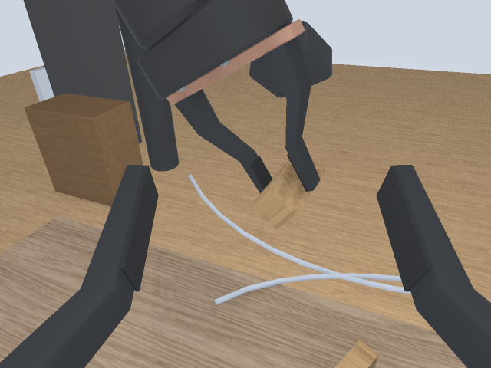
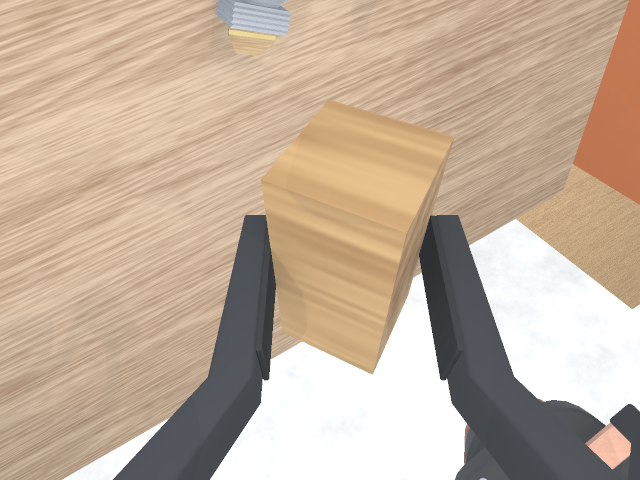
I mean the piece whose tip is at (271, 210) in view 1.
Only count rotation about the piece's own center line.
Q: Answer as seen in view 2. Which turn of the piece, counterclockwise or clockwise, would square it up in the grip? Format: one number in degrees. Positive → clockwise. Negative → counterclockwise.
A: -27
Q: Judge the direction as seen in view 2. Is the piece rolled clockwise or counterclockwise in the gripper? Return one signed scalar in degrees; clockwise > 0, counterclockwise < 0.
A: 27
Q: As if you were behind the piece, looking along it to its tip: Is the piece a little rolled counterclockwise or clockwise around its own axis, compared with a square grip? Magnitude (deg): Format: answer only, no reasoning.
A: 27 degrees clockwise
